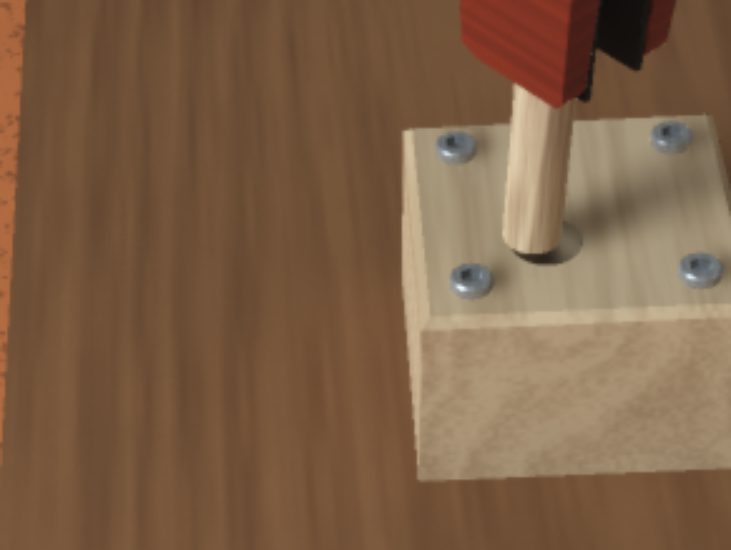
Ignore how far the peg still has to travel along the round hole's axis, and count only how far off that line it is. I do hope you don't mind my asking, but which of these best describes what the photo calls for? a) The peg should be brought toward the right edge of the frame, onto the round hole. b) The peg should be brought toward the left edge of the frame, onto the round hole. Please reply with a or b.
a
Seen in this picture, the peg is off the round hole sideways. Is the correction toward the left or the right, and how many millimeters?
Toward the right, 1.5 mm
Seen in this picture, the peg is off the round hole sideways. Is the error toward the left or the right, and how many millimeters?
Toward the left, 1.5 mm
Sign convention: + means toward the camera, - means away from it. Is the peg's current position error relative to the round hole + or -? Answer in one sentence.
The error is +.
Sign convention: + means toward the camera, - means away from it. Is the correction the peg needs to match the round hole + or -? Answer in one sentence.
The correction is -.
